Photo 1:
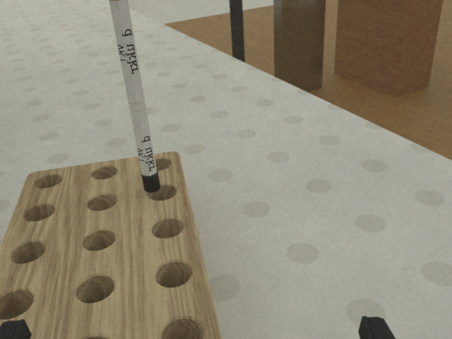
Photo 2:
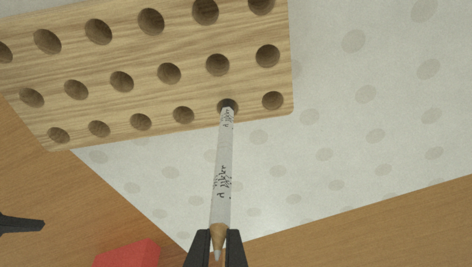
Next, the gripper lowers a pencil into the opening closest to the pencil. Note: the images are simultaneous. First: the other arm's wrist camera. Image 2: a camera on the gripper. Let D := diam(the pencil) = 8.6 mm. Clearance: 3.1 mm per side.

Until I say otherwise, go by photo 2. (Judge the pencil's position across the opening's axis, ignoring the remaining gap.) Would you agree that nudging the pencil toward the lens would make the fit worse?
Yes
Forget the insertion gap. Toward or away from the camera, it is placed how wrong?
Too much toward the camera
